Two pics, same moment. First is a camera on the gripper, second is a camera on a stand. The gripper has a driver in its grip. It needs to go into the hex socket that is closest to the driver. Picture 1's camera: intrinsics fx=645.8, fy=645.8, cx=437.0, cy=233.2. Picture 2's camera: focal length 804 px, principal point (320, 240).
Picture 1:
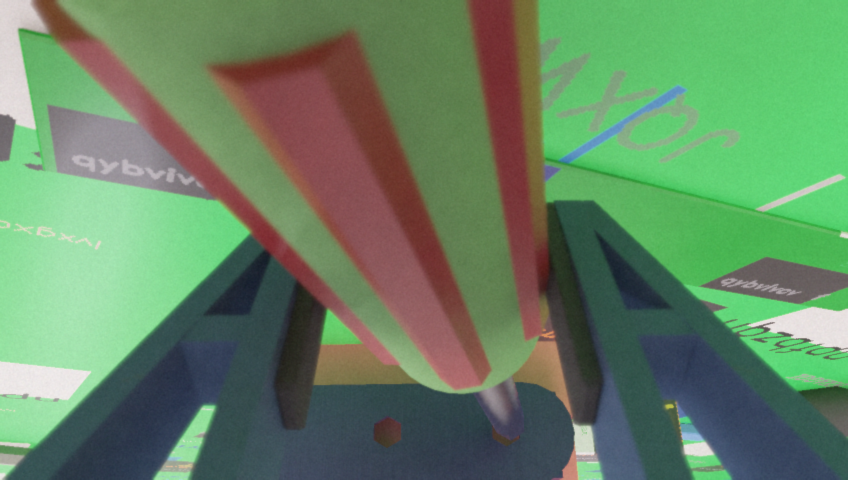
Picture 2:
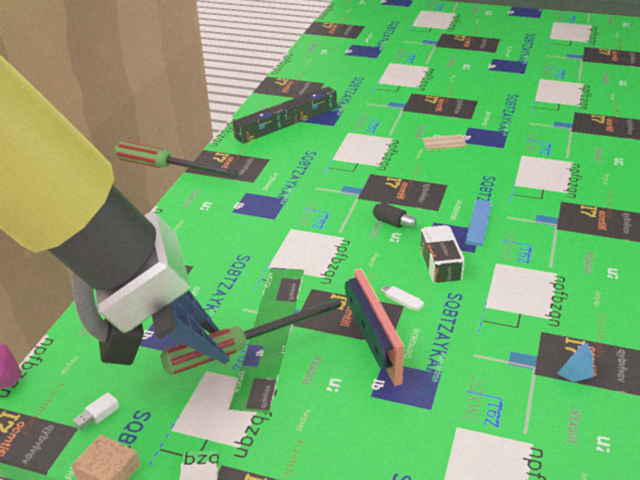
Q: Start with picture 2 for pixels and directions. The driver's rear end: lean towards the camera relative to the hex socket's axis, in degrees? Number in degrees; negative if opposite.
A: 7.0
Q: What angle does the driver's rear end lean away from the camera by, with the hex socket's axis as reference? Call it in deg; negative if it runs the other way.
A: -7.0
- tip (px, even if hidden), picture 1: (510, 424)
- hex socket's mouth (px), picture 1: (506, 430)
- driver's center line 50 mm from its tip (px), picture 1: (490, 379)
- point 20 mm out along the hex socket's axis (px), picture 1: (514, 416)
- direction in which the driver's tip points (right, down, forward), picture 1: [0.17, 0.42, 0.89]
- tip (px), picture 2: (339, 302)
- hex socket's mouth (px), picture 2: (351, 300)
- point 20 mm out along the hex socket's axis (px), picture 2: (327, 305)
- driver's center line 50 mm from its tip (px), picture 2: (283, 322)
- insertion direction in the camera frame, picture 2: [0.96, -0.19, 0.21]
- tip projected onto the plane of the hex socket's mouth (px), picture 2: (351, 300)
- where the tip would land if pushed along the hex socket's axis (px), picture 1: (506, 430)
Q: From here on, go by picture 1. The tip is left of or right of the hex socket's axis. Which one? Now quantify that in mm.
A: right, 0.1 mm
